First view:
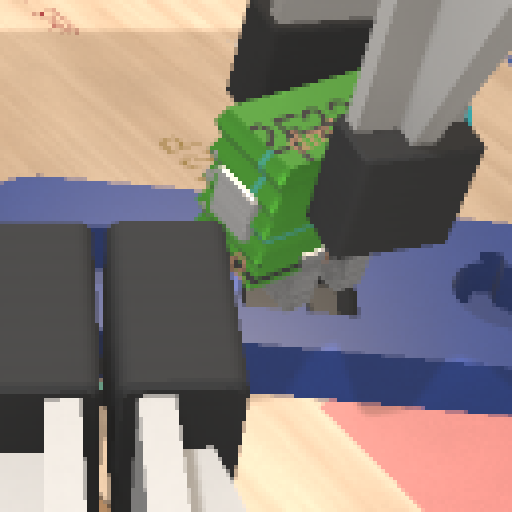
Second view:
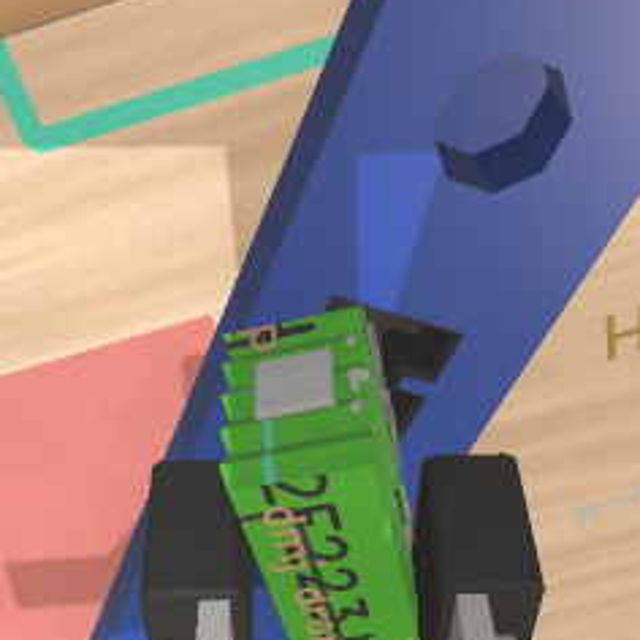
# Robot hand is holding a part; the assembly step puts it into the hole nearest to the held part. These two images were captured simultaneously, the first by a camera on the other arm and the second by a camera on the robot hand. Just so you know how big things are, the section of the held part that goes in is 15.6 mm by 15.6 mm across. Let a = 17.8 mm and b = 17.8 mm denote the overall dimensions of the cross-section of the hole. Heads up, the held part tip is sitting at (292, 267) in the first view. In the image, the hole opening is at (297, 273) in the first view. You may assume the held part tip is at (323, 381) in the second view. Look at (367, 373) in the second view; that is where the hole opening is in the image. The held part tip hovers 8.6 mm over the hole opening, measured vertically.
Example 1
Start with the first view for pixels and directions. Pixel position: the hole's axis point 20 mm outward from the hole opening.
(317, 178)

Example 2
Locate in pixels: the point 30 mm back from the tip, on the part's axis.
(339, 124)

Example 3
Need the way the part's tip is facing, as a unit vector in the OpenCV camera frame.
[-0.11, 0.64, 0.76]

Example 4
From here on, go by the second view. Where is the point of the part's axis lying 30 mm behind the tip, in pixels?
(333, 563)

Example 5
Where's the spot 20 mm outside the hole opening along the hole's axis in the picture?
(396, 473)

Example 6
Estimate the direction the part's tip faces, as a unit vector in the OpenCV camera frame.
[-0.03, -0.77, 0.64]

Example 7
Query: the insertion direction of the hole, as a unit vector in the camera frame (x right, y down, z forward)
[-0.13, -0.74, 0.65]

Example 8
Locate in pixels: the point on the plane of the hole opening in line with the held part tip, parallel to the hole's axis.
(313, 341)

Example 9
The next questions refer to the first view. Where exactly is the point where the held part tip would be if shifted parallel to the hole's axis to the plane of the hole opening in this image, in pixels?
(284, 307)

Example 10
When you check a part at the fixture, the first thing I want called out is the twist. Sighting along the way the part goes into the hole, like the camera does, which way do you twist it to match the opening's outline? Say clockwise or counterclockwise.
clockwise

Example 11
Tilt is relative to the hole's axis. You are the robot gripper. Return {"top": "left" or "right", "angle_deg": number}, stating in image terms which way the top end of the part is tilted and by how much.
{"top": "right", "angle_deg": 5}

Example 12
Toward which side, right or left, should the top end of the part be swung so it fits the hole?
left

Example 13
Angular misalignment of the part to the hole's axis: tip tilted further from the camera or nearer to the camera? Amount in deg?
further, 4 degrees

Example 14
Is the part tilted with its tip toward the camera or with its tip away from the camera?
It's tilted 4° with its tip away from the camera.

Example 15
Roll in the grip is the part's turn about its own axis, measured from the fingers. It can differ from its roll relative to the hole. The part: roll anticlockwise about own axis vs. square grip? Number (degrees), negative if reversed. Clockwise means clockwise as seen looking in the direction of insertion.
13

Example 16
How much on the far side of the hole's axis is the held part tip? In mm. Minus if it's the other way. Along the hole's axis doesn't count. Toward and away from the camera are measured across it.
-9.5

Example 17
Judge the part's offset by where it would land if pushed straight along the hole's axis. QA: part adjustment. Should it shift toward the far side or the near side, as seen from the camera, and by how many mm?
Far side, 9.5 mm
